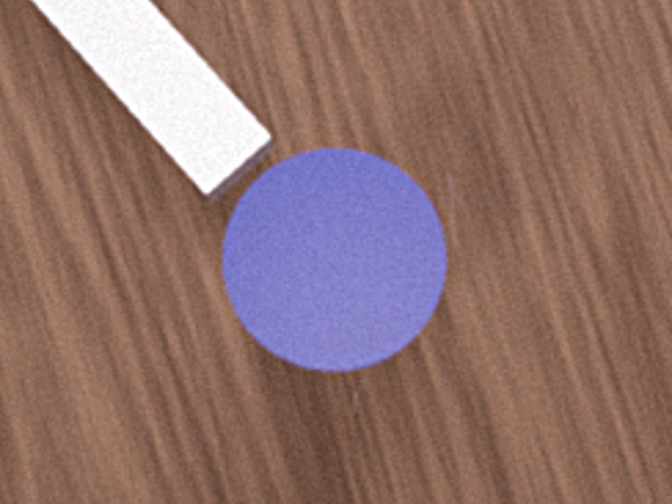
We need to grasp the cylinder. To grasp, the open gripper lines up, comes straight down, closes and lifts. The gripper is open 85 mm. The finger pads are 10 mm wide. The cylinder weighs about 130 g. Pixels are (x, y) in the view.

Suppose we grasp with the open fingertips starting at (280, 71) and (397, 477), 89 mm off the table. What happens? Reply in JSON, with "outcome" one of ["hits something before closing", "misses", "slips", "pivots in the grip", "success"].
{"outcome": "success"}
